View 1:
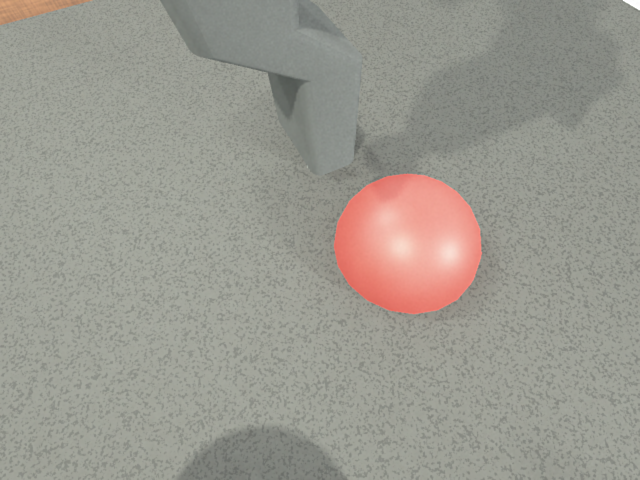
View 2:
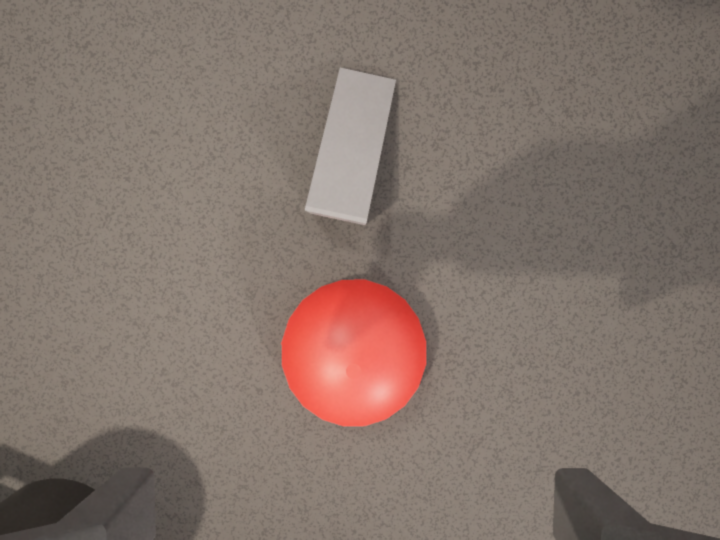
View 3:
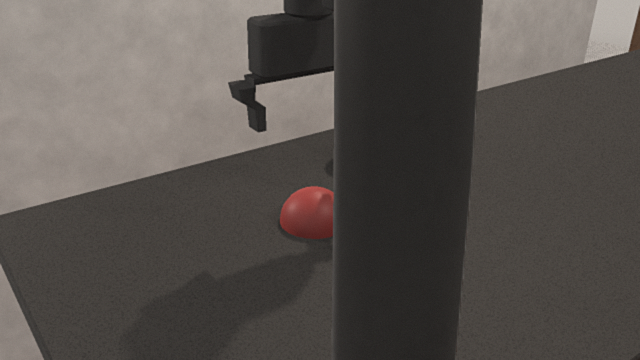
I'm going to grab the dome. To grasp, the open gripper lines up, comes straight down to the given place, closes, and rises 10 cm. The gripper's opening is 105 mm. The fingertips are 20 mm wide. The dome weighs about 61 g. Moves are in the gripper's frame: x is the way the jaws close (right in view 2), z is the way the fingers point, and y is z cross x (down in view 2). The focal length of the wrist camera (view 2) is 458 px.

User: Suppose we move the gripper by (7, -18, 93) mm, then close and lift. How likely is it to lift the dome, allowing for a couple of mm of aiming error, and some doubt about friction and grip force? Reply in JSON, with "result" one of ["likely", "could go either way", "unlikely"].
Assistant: {"result": "could go either way"}

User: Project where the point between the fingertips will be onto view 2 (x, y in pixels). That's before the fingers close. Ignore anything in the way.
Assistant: (371, 351)

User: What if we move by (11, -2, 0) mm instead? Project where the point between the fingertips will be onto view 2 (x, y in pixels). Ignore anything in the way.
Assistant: (398, 498)

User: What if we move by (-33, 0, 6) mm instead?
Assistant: (237, 491)

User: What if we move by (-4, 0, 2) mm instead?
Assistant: (340, 499)

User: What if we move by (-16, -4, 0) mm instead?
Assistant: (293, 487)
